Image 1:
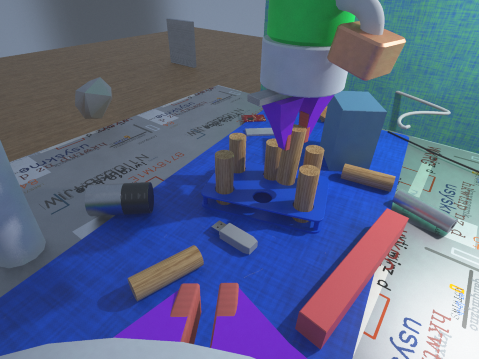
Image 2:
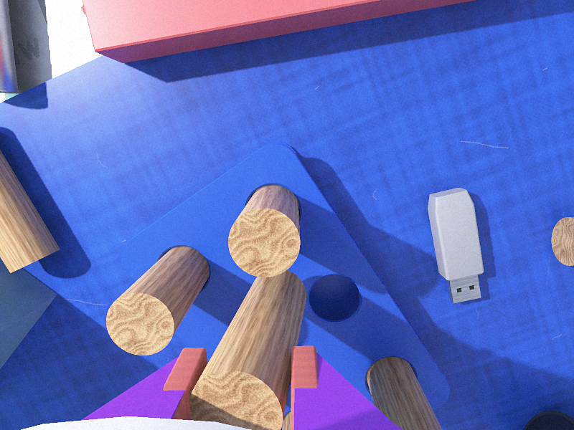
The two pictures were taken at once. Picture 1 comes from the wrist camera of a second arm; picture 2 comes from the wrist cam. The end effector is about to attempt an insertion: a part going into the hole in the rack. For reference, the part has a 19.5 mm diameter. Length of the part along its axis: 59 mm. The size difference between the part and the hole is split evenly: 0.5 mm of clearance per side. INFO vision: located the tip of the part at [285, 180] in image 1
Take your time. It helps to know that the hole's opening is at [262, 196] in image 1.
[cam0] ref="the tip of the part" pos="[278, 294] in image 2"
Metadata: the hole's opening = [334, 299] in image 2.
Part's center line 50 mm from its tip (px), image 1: [294, 136]
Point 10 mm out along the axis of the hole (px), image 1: [263, 189]
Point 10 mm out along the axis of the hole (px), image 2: [337, 310]
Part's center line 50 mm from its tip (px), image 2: [244, 386]
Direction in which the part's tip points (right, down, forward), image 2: [0.13, -0.21, 0.97]
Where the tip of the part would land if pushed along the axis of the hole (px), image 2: [280, 276]
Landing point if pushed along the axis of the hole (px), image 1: [283, 193]

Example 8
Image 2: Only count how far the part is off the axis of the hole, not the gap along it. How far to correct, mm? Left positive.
-20.6 mm

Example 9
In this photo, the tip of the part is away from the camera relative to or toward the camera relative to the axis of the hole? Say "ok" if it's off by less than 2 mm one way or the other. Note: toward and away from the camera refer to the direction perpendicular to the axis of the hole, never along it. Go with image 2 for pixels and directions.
Toward

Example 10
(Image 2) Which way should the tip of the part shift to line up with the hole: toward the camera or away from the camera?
Away
